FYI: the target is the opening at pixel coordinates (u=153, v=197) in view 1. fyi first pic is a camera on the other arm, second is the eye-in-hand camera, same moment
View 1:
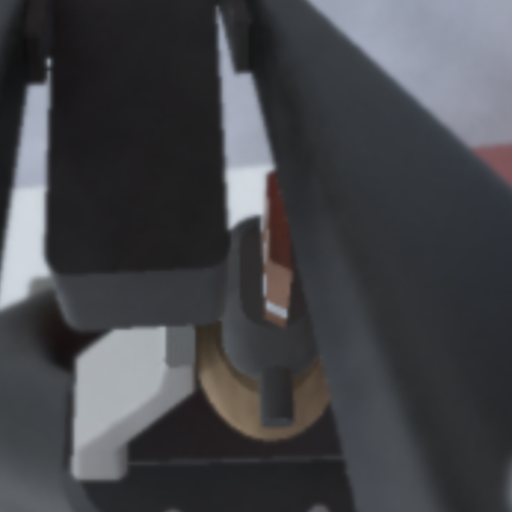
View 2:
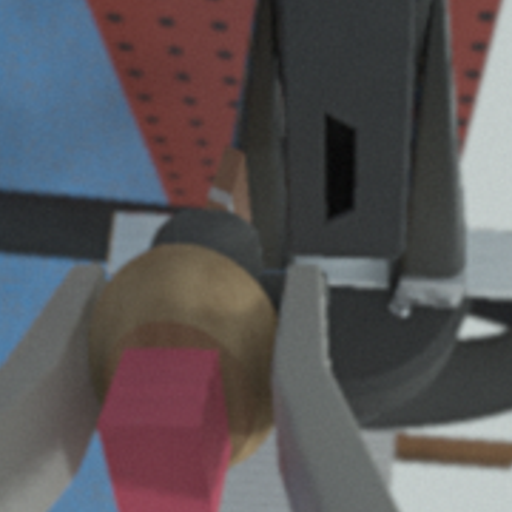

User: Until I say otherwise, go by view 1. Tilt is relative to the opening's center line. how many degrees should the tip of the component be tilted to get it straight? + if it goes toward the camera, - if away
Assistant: +4°
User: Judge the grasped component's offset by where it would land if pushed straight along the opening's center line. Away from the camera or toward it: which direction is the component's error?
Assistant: Toward the camera.
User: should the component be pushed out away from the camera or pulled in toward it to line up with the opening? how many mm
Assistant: pushed out away from the camera, 2 mm
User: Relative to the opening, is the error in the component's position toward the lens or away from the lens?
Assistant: Toward the lens
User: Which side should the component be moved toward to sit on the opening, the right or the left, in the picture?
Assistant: left
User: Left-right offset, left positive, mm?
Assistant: -16 mm
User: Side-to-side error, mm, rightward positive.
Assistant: 16 mm
